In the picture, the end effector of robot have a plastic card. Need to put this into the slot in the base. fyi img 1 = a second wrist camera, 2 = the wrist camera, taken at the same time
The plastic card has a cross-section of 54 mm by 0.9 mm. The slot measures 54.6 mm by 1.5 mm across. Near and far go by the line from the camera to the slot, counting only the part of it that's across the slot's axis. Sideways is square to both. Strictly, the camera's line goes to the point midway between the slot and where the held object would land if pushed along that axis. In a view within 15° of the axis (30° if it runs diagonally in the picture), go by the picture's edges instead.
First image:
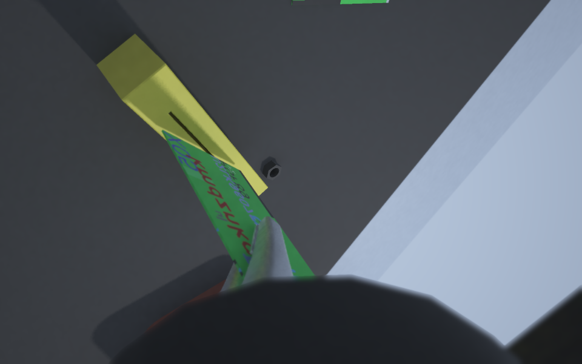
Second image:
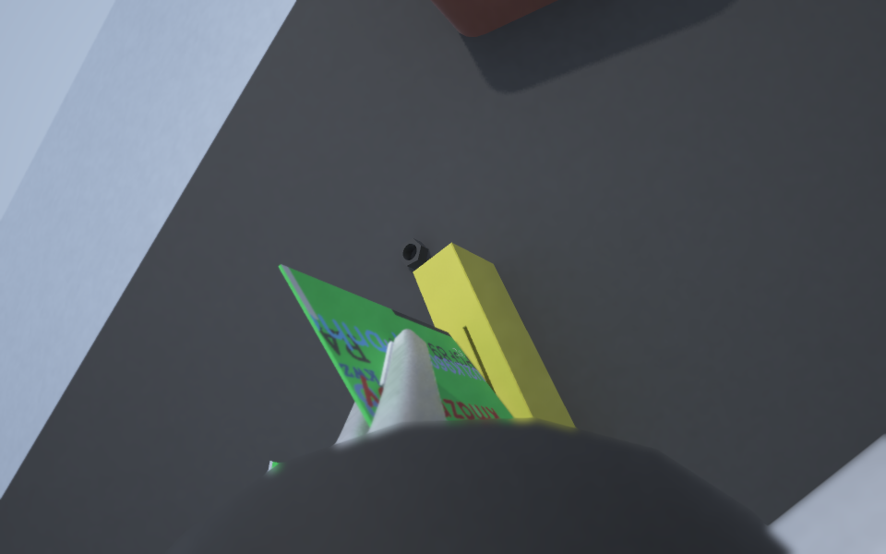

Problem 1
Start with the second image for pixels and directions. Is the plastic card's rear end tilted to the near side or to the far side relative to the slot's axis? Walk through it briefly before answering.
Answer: Tip at (488, 387)
50 mm back along its center line: (412, 367)
If it were straight, that would be at (399, 375)
The difference has a component of 11.5 px to the near side
At about 2.82 px/mm, that's 11.5 / 2.82 = 4.1 mm
Its rear end leans asin(4.1 / 50) = 5° that way, so its tip points to the far side
Answer: near side
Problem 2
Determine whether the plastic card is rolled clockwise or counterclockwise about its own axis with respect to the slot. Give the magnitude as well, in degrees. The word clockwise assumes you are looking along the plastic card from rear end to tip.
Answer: counterclockwise, 14 degrees
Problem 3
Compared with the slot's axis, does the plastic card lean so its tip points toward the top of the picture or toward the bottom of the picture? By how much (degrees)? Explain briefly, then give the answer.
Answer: Tip at (488, 387)
50 mm back along its center line: (412, 367)
If it were straight, that would be at (399, 375)
The difference has a component of 9.9 px toward the top of the picture
At about 3.68 px/mm, that's 9.9 / 3.68 = 2.7 mm
Its rear end leans asin(2.7 / 50) = 3° that way, so its tip points toward the bottom of the picture
Answer: down, 3 degrees
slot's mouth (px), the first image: (203, 147)
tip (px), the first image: (206, 153)
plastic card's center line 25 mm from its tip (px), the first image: (227, 185)
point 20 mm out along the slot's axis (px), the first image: (222, 169)
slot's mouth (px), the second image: (492, 391)
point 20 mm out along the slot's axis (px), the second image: (462, 388)
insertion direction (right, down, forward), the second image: [0.57, 0.23, 0.79]
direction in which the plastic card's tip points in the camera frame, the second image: [0.49, 0.28, 0.82]
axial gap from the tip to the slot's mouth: 3.1 mm
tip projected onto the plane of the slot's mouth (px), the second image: (493, 387)
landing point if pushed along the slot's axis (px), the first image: (203, 149)
